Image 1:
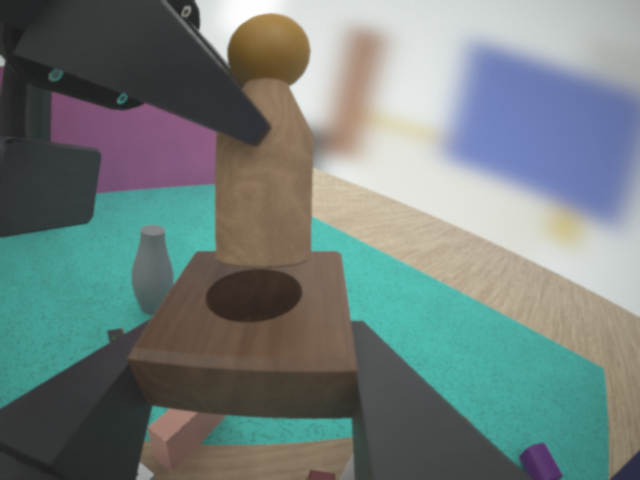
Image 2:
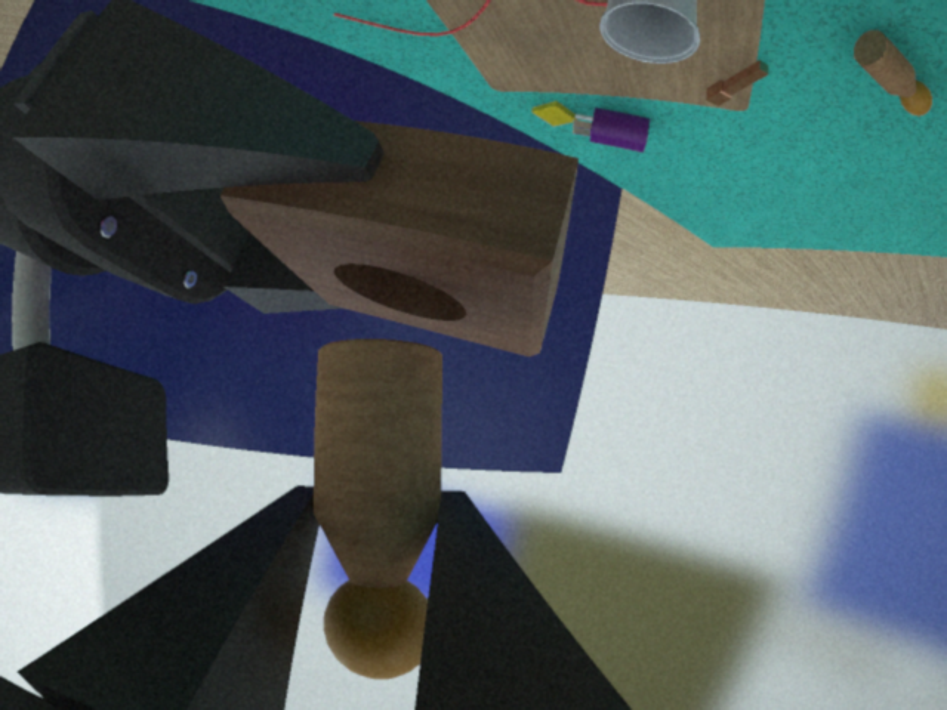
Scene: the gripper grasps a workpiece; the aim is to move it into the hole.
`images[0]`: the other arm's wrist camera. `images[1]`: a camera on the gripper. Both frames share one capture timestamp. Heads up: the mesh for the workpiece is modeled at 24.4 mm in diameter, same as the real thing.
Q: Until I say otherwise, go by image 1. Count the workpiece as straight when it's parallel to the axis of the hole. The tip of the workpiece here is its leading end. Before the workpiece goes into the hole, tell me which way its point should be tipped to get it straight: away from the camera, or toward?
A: Away
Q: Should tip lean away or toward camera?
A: away
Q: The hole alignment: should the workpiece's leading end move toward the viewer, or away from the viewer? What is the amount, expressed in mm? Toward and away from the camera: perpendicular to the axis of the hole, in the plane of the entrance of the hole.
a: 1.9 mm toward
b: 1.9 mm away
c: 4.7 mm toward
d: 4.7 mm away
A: b
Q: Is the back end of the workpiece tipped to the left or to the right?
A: right
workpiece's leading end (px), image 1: (263, 258)
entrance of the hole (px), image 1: (253, 292)
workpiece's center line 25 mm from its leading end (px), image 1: (264, 159)
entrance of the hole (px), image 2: (399, 294)
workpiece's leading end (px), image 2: (380, 352)
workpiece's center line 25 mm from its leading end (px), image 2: (377, 481)
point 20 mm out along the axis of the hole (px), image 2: (366, 393)
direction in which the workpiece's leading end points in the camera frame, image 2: [0.00, -0.98, 0.20]
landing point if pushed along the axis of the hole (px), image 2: (398, 299)
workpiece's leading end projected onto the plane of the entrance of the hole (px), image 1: (266, 295)
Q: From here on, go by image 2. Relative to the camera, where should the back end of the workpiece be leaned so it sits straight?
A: Away from the camera
